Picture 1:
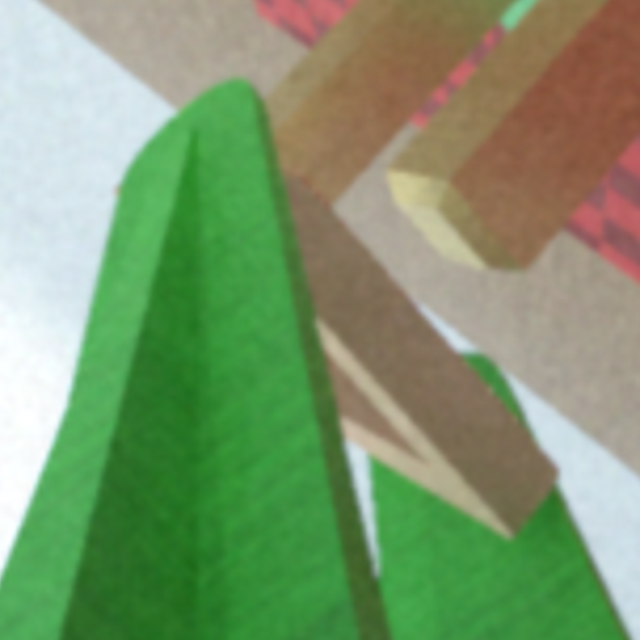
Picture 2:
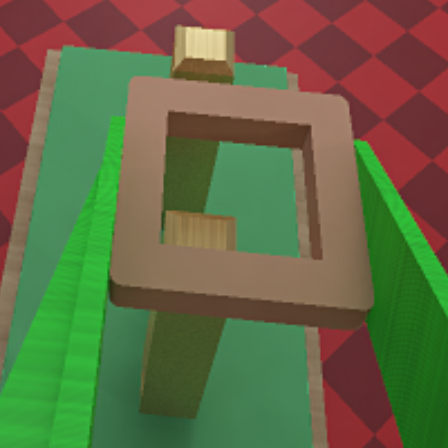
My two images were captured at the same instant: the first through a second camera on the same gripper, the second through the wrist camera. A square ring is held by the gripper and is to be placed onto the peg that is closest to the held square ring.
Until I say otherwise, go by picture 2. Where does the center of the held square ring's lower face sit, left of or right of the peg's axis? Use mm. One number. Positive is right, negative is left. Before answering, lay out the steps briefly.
Leading end at [233, 204], peg at [201, 240]
Gap along the axis ≈ 10.5 mm
Pushed straight on, it lands at [224, 240]
Its miss has a component of 21.9 px right
Scale that way ≈ 6.58 px/mm
Offset = 21.9 / 6.58 = 3.3 mm
=> 3.3
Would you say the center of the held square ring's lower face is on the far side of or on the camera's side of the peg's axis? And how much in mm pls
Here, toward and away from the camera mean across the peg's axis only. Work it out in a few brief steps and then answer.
Picture 2: leading end at [233, 204], peg at [201, 240]
Picture 1: leading end at [340, 291], peg at [440, 234]
Let g be the gap along the axis, d the offset away from picture 2's camera, and s the offset to the right in picture 2
s ≈ 3.3 mm
In picture 2 it looks 5.9 mm out along the axis: 0.49 g + 0.87 d - 0.02 s = 5.9
In picture 1 it looks 9.7 mm out along the axis: 0.96 g + 0.21 d - 0.18 s = 9.7
Solving: g = 10.5 mm, d = 0.9 mm
=> far side, 0.9 mm
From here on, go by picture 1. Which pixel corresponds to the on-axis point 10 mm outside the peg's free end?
[369, 316]
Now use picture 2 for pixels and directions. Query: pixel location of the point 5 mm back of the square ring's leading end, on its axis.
[238, 186]
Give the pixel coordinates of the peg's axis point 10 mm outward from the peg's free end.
[209, 205]
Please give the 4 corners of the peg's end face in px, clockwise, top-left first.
[178, 215], [226, 220], [226, 265], [176, 260]
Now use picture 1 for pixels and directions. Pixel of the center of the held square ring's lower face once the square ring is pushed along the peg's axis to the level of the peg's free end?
[414, 206]
